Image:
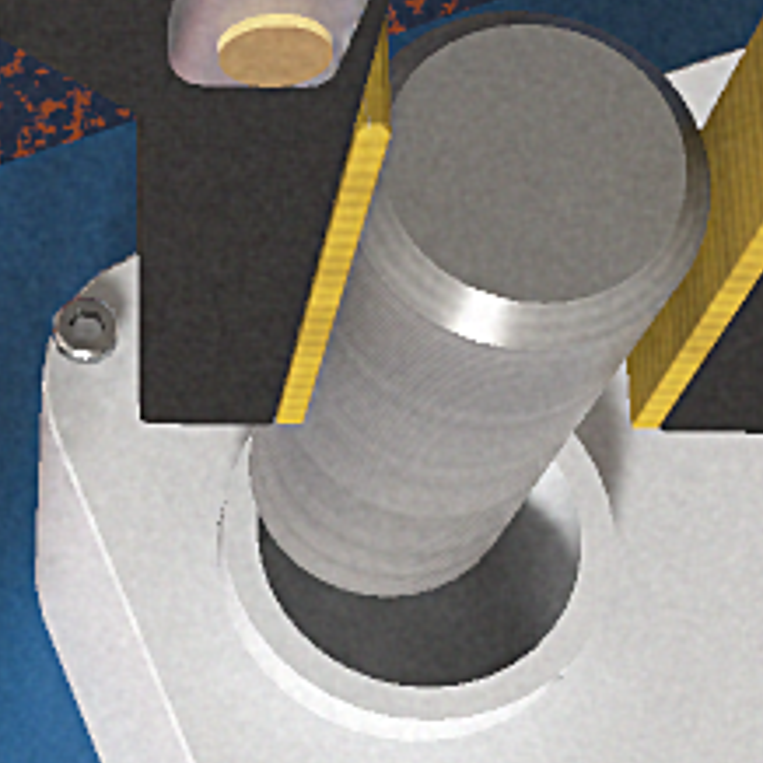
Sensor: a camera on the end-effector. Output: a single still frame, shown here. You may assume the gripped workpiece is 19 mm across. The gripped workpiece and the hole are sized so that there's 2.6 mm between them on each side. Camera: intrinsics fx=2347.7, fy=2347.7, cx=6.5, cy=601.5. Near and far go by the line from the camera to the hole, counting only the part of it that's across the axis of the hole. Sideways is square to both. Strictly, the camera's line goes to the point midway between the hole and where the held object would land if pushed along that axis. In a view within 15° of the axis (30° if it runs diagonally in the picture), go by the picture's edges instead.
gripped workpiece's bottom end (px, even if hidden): (378, 475)
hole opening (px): (419, 532)
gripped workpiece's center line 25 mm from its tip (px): (440, 349)
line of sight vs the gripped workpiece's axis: 20°
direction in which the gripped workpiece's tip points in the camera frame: [0.00, 0.26, 0.97]
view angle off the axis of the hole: 23°
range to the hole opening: 17.9 cm
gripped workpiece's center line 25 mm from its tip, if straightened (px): (439, 324)
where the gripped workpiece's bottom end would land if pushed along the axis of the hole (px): (362, 514)

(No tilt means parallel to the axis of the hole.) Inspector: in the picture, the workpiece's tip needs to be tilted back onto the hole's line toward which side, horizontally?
Right

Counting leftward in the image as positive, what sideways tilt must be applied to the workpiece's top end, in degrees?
2°

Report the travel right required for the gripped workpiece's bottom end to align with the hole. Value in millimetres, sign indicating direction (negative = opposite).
4.4

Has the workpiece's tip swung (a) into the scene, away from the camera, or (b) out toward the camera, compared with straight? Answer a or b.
a

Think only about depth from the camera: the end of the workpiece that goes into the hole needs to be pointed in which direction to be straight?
Toward the camera
